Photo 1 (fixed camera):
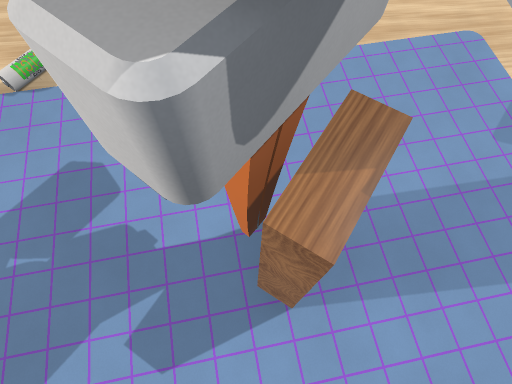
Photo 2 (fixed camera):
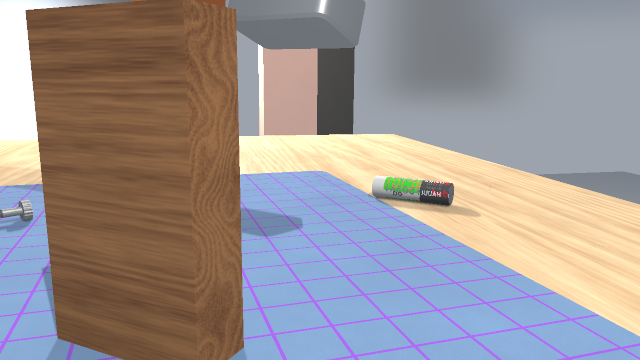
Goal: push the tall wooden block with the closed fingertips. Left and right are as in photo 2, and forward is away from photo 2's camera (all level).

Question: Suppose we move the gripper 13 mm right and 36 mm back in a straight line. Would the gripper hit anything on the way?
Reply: Yes
